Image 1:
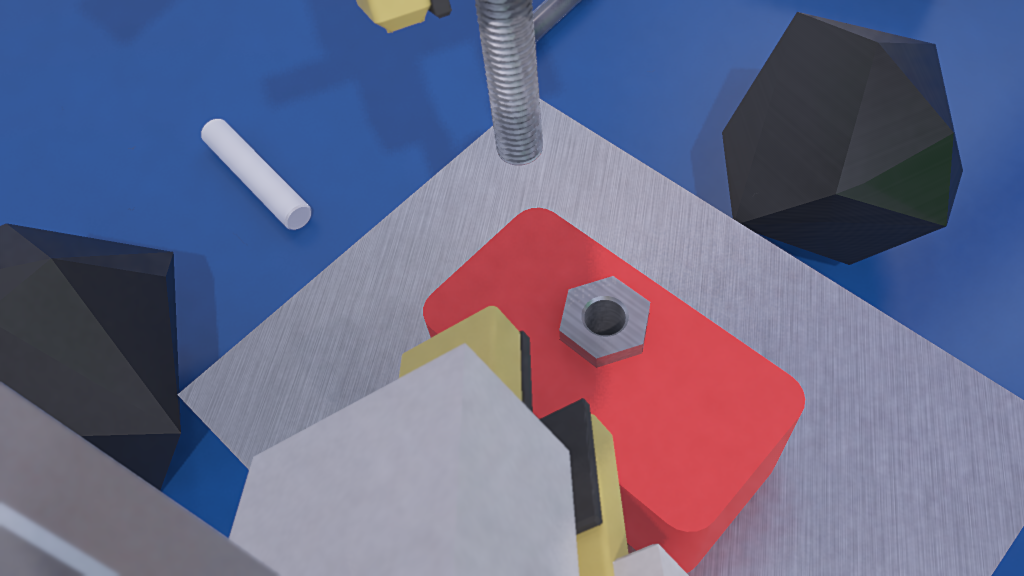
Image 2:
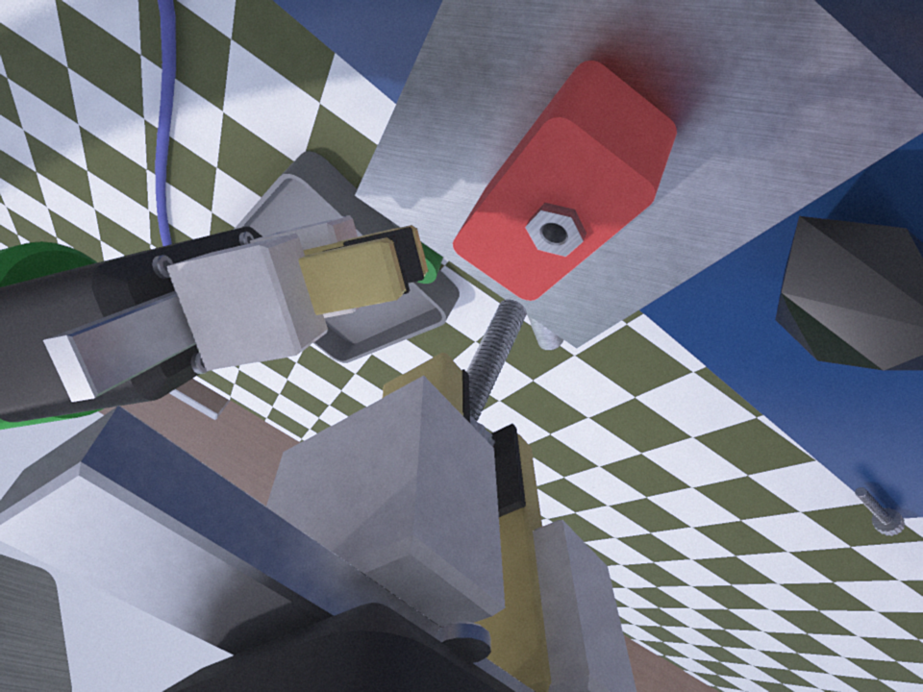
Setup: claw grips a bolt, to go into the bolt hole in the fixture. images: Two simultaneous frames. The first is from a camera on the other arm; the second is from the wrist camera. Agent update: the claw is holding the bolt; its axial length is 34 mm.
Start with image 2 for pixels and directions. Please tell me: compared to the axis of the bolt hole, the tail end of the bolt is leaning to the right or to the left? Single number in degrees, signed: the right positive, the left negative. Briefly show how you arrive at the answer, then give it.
Leading end at (513, 308)
20 mm back along its center line: (475, 387)
If it were straight, that would be at (475, 387)
The difference has a component of 0.0 px to the right
At about 5.49 px/mm, that's 0.0 / 5.49 = 0.0 mm
Its tail end leans asin(0.0 / 20) = 0° that way
Answer: 0

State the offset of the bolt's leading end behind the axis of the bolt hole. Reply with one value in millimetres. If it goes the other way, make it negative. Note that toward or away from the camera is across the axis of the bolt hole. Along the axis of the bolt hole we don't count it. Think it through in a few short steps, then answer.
Image 2: leading end at (513, 308), bolt hole at (553, 234)
Image 1: leading end at (520, 148), bolt hole at (605, 316)
Let g be the gap along the axis, d the offset away from image 2's camera, and s the offset to the right in image 2
s ≈ -1.1 mm
In image 2 it looks 16.6 mm out along the axis: 0.7 g + 0.72 d = 16.6
In image 1 it looks -11.0 mm across the axis (right is positive): 0.92 d + 0.4 s = -11.0
Solving: g = 35.5 mm, d = -11.5 mm
Answer: -11.5
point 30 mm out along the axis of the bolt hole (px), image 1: (607, 199)
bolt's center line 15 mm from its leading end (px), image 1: (510, 59)
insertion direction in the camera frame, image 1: [0.08, 0.52, 0.85]
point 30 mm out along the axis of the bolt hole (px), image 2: (512, 321)
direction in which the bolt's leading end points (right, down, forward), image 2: [0.39, -0.75, 0.53]
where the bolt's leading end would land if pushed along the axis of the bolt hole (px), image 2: (565, 199)
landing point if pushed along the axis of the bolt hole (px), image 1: (536, 295)
